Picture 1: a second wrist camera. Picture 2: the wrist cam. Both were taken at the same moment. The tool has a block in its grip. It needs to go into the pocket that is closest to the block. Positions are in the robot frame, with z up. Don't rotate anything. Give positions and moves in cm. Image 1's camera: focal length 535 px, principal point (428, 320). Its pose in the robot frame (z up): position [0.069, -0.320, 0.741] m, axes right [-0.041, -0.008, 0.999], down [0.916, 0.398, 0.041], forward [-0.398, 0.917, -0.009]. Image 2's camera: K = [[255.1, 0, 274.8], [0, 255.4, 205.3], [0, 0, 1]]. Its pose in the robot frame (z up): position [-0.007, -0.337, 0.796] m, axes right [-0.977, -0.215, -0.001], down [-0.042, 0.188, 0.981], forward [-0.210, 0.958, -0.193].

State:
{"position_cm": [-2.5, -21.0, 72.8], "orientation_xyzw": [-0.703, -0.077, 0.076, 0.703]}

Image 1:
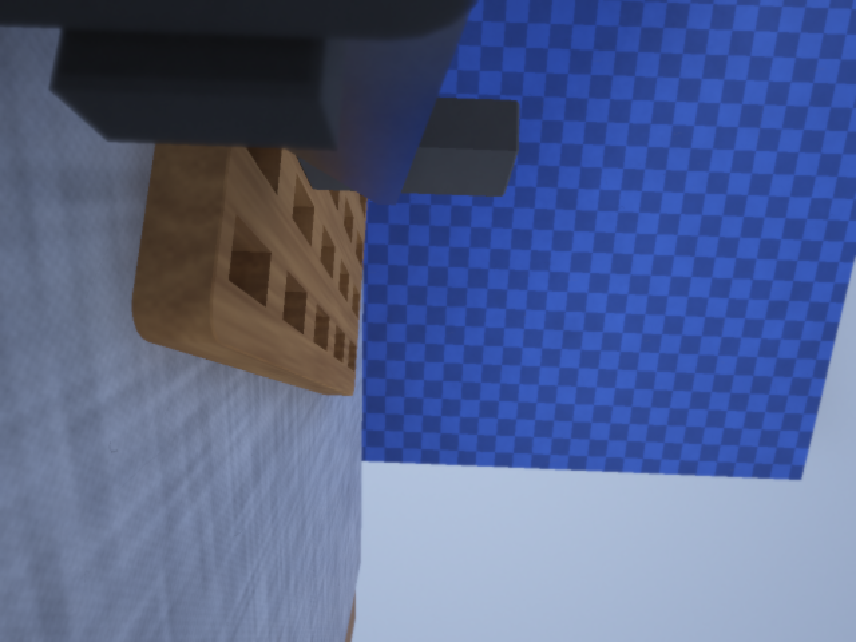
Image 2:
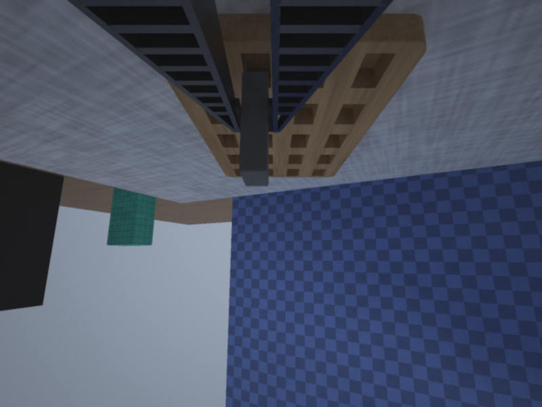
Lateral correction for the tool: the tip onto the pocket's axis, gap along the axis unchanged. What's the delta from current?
[0.0, 0.1, 0.0]
